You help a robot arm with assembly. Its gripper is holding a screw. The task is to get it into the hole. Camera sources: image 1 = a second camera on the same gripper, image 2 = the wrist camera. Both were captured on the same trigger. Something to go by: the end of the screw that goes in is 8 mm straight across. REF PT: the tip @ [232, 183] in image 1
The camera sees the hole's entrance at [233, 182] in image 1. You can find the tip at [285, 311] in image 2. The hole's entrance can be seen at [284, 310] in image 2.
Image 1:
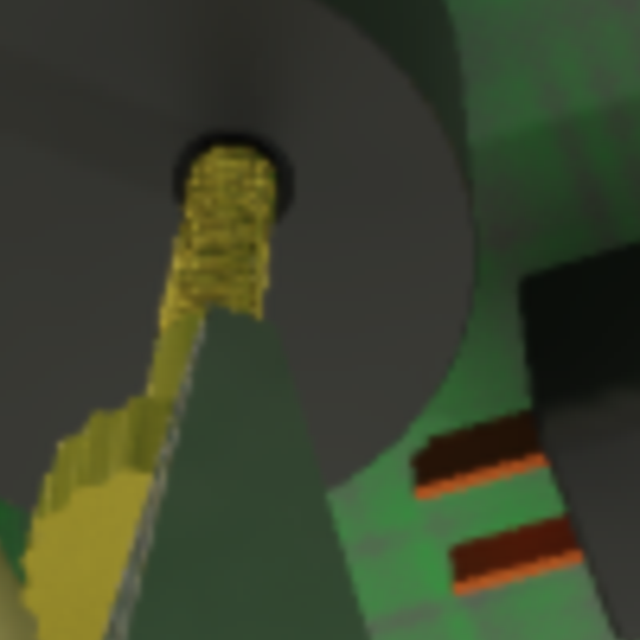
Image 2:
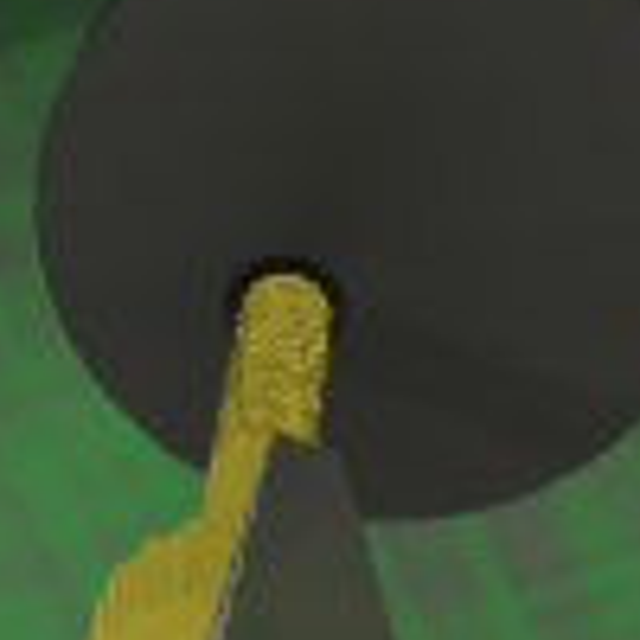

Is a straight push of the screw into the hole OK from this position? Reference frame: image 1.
Yes. It's lined up and straight, so guide it straight in.
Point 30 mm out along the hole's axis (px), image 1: [204, 377]
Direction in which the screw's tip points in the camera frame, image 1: [0.03, -0.34, 0.94]
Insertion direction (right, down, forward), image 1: [0.03, -0.34, 0.94]
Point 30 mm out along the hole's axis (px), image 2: [253, 504]
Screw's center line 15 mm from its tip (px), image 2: [272, 399]
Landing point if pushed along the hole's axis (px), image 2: [285, 310]
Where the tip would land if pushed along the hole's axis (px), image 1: [232, 182]
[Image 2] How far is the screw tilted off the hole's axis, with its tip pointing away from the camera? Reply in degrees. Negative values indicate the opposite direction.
0
